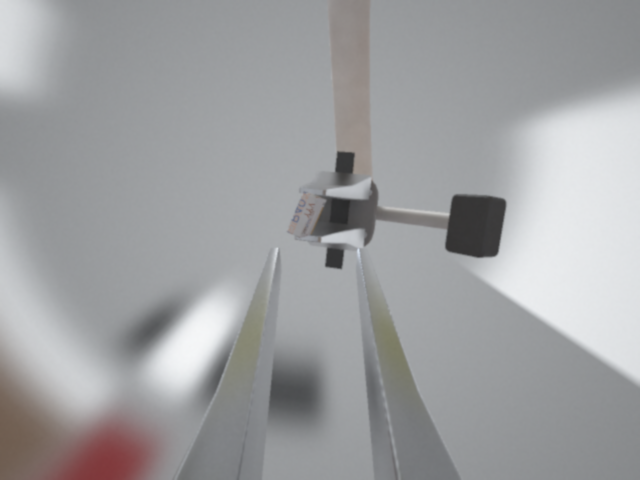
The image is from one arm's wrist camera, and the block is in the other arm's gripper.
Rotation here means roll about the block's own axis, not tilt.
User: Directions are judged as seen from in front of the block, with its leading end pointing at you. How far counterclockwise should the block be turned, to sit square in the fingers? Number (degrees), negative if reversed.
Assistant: +17.9
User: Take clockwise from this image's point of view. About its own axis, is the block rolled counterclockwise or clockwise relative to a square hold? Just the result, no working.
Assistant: clockwise
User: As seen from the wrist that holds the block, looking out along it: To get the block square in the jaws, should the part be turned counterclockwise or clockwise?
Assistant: clockwise
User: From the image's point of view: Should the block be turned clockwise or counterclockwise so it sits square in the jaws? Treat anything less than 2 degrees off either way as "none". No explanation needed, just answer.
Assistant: counterclockwise
